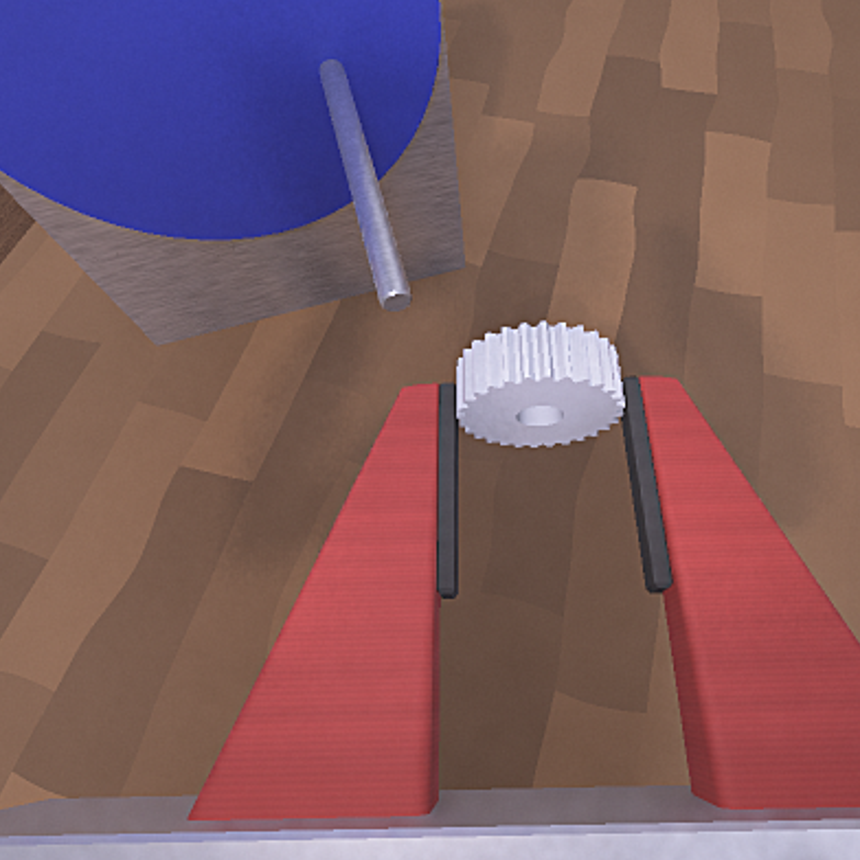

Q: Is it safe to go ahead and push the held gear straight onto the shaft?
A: No. Swing the held gear's rear end 15.4° to the right, pivoting on its leading end. Shift the held gear 0.0158 m to the left and 0.0053 m away from the viewer. Then guide it straight on.
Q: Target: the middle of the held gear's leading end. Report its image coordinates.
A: x=536, y=366
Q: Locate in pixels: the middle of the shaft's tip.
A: x=397, y=302
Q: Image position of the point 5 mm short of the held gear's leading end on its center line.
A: x=539, y=400
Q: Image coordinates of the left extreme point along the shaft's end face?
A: x=383, y=307
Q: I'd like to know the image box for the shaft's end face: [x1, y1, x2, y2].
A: [383, 293, 410, 311]
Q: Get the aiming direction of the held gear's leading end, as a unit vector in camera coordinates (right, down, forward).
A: [-0.02, -0.88, 0.48]
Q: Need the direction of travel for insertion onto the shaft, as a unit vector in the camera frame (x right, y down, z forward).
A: [-0.29, -0.83, 0.47]
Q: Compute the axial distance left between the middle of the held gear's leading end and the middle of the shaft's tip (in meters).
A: 0.0211 m
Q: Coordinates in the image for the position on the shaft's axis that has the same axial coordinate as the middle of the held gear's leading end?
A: x=430, y=421
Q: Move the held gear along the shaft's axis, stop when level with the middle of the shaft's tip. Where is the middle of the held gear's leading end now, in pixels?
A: x=489, y=248
